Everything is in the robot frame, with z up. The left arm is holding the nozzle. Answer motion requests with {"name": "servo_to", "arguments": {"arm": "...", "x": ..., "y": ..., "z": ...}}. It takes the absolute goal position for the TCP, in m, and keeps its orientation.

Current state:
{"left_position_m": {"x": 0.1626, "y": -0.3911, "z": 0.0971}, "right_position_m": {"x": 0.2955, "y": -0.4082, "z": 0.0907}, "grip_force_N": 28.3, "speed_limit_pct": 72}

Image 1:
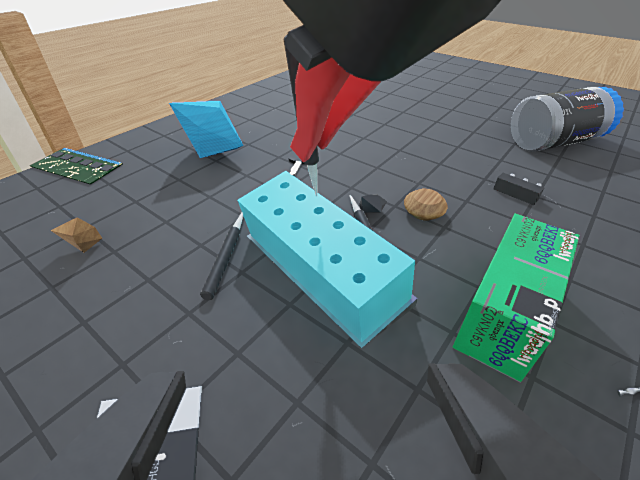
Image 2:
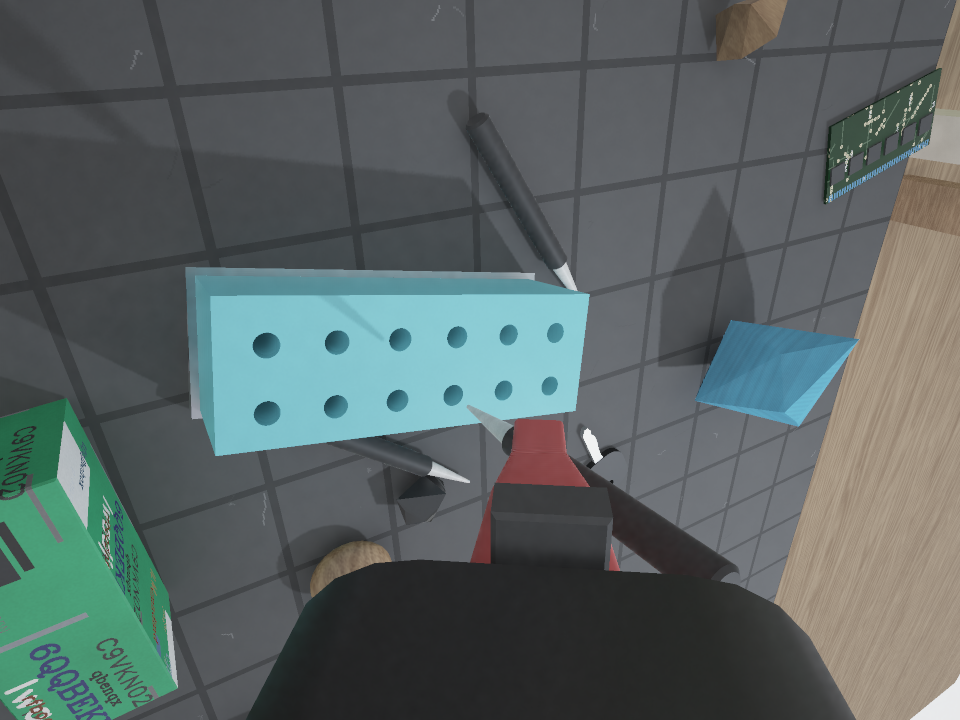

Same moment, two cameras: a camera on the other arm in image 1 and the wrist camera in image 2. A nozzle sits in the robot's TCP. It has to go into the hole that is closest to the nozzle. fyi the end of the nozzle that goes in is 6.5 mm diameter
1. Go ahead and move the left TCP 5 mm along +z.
{"name": "servo_to", "arguments": {"arm": "left", "x": 0.1626, "y": -0.3911, "z": 0.1021}}
